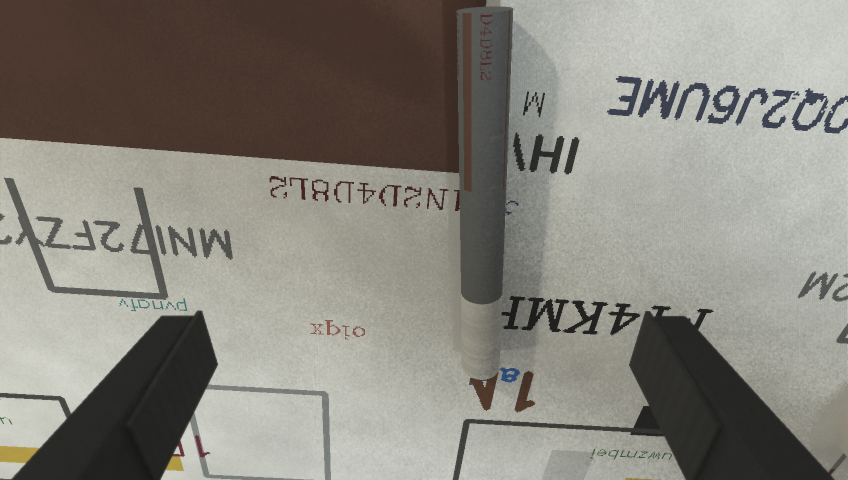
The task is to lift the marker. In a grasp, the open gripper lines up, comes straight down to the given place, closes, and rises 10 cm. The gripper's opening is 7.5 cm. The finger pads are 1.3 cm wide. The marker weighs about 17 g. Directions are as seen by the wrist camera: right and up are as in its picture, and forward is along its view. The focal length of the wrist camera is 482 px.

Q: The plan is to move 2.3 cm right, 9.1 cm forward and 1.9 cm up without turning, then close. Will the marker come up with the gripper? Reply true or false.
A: true

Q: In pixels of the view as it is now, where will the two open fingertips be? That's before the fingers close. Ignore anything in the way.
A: (383, 236) and (588, 236)

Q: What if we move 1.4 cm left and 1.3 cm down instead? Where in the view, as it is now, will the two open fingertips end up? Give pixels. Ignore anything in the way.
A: (130, 414) and (555, 415)

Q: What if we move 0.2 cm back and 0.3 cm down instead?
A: (205, 356) and (642, 357)

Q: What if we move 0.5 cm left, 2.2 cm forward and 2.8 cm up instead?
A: (233, 189) and (572, 190)
